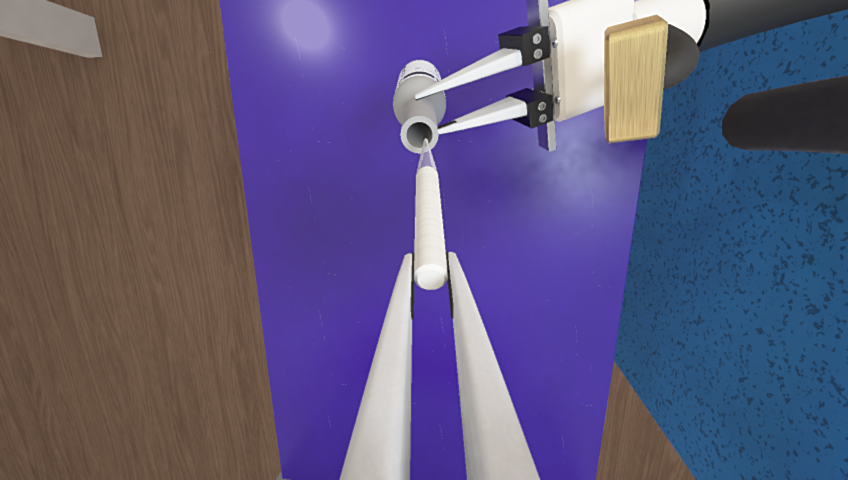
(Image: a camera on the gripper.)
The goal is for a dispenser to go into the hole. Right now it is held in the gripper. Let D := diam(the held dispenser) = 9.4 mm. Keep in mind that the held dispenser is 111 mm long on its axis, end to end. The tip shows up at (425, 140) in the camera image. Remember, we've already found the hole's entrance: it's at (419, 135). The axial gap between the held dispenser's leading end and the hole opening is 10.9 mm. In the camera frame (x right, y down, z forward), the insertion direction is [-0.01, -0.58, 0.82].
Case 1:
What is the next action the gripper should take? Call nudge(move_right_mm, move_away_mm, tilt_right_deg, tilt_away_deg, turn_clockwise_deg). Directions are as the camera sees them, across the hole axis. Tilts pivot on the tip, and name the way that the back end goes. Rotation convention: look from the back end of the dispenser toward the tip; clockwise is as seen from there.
nudge(-3.4, 0.8, 0, 0, 0)
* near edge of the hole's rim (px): (419, 121)
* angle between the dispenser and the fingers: 0 deg
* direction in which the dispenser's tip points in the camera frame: [-0.01, -0.58, 0.82]
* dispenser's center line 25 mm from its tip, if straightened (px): (426, 158)
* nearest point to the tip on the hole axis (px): (419, 141)
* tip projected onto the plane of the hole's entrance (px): (425, 133)
